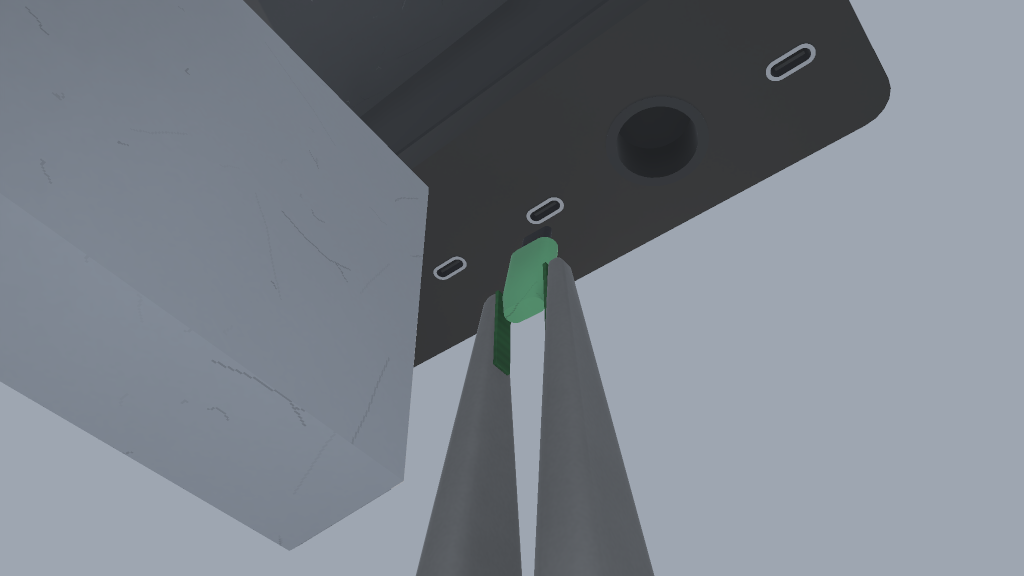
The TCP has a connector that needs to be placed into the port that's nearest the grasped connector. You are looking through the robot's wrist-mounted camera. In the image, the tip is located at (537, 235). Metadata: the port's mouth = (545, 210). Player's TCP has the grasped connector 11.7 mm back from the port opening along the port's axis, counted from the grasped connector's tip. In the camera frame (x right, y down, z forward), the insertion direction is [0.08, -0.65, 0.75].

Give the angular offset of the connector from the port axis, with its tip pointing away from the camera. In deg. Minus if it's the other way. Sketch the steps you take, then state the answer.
Tip at (537, 235)
20 mm back along its center line: (528, 286)
If it were straight, that would be at (533, 288)
The difference has a component of 1.7 px toward the camera
At about 3.39 px/mm, that's 1.7 / 3.39 = 0.5 mm
Its tail end leans asin(0.5 / 20) = 1° that way, so its tip points away from the camera
Final answer: 1
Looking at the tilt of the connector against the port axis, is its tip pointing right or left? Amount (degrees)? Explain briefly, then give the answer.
Tip at (537, 235)
20 mm back along its center line: (528, 286)
If it were straight, that would be at (533, 288)
The difference has a component of 5.0 px left
At about 4.49 px/mm, that's 5.0 / 4.49 = 1.1 mm
Its tail end leans asin(1.1 / 20) = 3° that way, so its tip points right
Final answer: Right, 3 deg
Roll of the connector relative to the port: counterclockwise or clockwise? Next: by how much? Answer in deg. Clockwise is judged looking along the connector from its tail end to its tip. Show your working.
Across its tip, its midline runs from (524, 242) to (551, 227)
Matched to the port, that would run from (524, 242) to (550, 227)
So it's rolled about 1° clockwise
Final answer: Clockwise, 1 deg
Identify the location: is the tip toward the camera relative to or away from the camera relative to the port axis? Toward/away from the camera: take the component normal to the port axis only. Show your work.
Tip at (537, 235), port at (545, 210)
Gap along the axis ≈ 11.7 mm
Pushed straight in, it lands at (539, 207)
Its miss has a component of 2.8 px toward the camera
Scale that way ≈ 3.22 px/mm
Offset = 2.8 / 3.22 = 0.9 mm
Final answer: Toward
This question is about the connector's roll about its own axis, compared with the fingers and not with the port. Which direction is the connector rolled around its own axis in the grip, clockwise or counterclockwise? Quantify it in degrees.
Clockwise, 1 deg
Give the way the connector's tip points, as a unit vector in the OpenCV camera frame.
[0.13, -0.63, 0.77]
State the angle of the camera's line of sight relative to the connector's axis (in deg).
36 deg
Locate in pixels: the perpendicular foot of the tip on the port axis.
(543, 238)
